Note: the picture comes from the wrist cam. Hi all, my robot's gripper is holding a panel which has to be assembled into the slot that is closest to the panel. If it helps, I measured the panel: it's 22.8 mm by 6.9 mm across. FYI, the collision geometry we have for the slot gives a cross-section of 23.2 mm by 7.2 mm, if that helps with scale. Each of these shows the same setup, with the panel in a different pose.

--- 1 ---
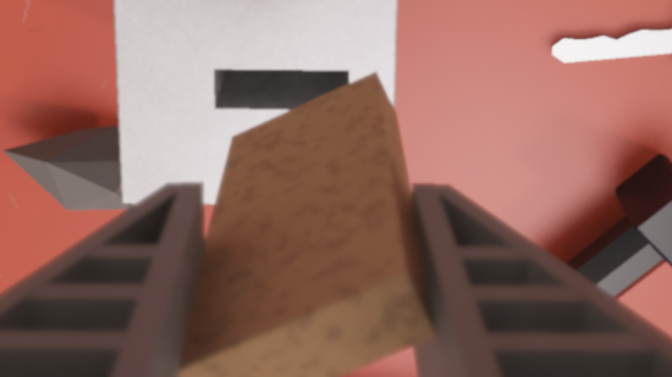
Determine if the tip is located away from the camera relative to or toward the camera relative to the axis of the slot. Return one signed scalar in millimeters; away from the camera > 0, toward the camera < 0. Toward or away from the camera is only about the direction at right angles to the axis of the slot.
-4.6

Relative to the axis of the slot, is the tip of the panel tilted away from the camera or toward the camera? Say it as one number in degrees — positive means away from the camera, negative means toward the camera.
0.0

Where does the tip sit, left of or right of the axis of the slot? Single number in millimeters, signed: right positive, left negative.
+5.4

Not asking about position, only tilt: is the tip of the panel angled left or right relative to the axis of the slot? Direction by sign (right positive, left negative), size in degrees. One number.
+0.7

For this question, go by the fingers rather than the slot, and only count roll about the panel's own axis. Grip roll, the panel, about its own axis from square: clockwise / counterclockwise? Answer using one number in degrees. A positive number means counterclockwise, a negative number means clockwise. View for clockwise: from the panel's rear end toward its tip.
+26.1

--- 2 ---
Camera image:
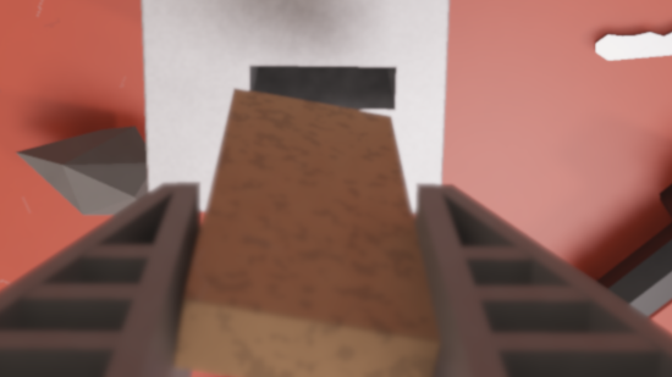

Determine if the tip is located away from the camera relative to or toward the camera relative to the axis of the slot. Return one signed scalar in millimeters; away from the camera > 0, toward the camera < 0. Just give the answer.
+0.5

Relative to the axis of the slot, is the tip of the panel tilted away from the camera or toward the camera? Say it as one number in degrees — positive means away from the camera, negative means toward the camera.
0.0

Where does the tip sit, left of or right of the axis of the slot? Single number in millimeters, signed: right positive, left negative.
-2.0

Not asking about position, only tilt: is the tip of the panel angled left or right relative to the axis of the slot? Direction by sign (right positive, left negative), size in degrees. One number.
-0.6

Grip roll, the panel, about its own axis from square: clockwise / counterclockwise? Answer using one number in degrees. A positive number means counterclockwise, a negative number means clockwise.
-10.2

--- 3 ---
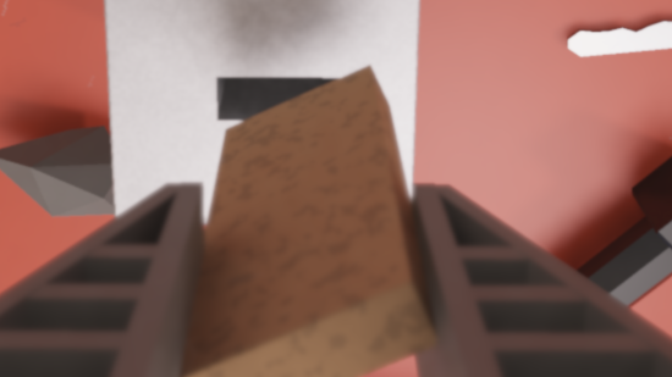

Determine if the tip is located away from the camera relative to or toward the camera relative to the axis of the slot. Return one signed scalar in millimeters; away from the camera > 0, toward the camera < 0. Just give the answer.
-1.8

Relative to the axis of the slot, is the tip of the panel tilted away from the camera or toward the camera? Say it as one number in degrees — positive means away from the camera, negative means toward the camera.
-0.5

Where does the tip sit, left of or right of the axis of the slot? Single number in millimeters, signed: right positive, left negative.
+2.4

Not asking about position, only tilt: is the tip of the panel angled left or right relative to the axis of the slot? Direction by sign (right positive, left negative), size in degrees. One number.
+0.5

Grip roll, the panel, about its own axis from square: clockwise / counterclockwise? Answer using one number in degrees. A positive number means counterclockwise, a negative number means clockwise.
+25.7

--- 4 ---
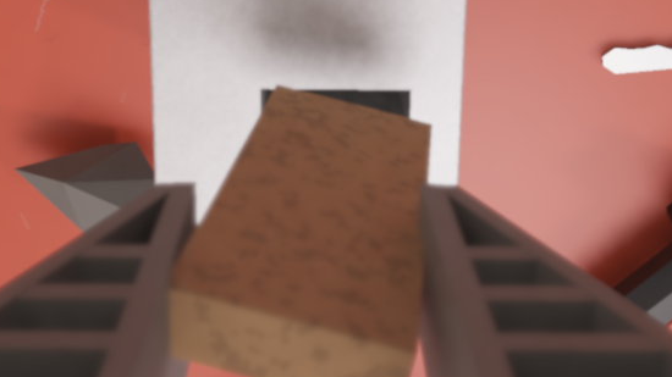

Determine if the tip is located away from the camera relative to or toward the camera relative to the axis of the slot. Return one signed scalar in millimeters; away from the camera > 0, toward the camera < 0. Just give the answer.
-1.6

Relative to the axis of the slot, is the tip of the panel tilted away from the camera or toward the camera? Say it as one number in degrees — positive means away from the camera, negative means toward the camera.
+0.9

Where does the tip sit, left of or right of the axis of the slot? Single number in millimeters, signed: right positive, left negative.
+1.8

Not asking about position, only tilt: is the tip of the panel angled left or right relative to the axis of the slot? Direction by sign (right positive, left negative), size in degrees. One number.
+7.4

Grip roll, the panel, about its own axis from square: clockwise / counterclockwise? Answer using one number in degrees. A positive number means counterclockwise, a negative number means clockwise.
-12.2

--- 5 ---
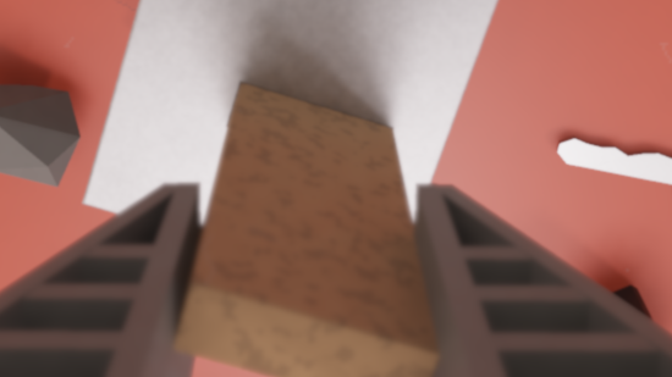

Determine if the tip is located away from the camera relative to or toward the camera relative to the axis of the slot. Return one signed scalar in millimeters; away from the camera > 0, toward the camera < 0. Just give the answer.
-0.1

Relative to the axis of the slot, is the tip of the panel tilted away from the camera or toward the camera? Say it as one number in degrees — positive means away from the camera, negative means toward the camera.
+0.4

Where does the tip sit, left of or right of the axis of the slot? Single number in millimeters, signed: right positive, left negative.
0.0

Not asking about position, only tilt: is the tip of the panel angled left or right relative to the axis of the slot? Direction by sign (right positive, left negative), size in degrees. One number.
+0.1

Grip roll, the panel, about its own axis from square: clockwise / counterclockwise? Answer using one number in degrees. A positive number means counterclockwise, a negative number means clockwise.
-17.2

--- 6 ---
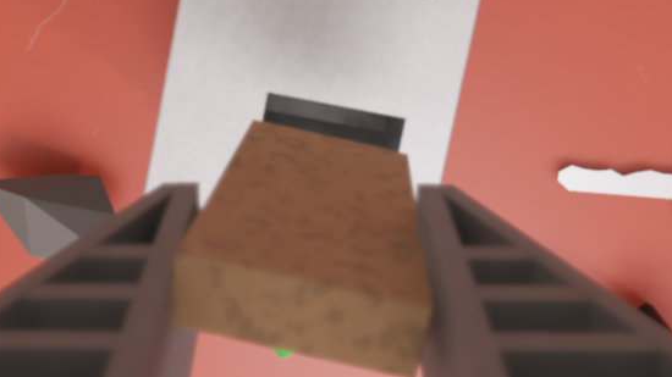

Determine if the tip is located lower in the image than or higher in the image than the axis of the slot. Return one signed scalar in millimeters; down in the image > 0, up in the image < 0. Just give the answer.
+0.9

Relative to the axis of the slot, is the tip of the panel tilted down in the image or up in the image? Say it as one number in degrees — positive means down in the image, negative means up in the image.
-0.4

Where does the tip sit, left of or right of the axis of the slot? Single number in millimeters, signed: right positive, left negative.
-2.1

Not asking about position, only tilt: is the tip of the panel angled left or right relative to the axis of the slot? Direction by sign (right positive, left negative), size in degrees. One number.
+4.8

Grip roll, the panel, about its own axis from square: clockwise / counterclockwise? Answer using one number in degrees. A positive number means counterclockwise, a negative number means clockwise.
-11.8
